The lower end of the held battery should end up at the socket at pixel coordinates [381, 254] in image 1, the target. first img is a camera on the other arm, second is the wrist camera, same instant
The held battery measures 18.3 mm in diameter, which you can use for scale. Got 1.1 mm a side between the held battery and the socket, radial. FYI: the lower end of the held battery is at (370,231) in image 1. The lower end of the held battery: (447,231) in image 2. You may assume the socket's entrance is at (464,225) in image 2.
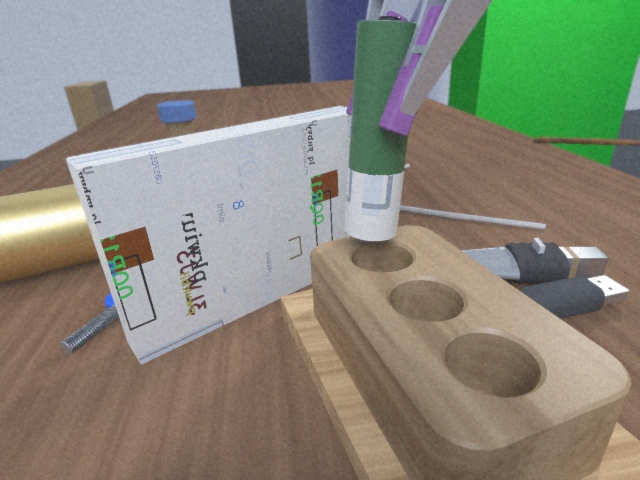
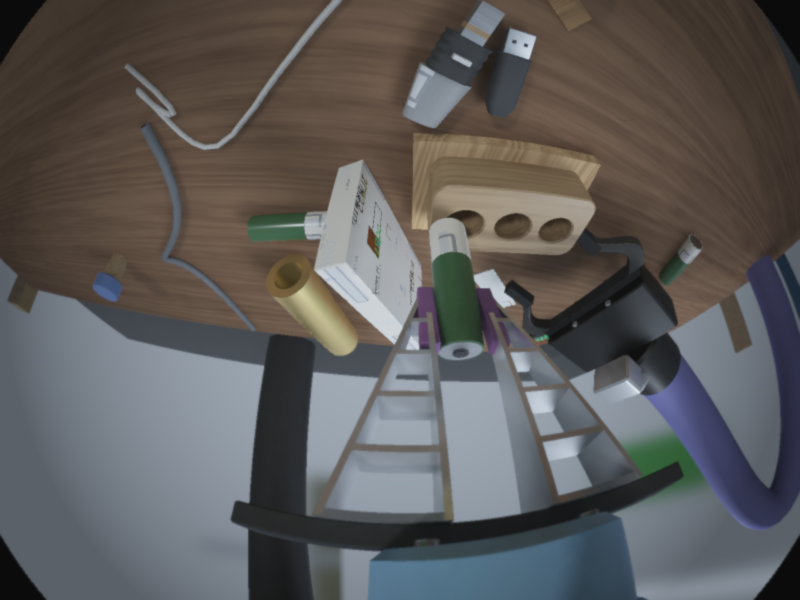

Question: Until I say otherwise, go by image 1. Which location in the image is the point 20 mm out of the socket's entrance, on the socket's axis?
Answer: (382,199)

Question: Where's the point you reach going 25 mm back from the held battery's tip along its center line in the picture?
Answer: (376,160)

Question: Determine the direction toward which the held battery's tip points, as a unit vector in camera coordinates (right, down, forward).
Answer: [-0.04, 0.90, 0.43]

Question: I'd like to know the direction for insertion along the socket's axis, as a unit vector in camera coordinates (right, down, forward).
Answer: [0.05, 0.89, 0.45]

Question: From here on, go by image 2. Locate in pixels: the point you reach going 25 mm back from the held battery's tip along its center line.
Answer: (452,268)

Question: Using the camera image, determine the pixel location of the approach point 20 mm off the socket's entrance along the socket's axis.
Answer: (469,255)

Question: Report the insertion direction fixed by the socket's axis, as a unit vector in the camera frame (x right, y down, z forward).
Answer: [0.01, -0.88, 0.48]

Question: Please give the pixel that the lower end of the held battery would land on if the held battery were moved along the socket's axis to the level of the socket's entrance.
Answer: (446,224)

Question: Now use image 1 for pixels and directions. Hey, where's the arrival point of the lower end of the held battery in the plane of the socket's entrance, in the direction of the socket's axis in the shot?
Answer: (370,243)

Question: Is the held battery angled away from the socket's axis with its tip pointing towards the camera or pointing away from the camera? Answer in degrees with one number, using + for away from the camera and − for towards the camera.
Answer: -2

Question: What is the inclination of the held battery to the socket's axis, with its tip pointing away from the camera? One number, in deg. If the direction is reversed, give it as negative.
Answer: -2

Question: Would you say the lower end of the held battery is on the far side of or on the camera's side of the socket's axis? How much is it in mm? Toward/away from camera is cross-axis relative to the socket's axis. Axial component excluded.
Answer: 8.6 mm to the far side

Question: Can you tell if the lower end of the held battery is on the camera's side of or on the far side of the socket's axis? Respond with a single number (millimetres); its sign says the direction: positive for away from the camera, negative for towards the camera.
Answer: +8.6

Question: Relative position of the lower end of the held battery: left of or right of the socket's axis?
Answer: left

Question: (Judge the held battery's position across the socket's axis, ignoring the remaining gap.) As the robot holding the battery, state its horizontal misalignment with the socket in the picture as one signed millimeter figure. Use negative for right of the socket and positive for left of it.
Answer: +4.1 mm

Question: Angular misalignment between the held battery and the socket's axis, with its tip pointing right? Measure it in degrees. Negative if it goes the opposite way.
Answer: -5

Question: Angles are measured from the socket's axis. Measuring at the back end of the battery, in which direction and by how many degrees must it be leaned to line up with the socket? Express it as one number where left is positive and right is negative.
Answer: +5°
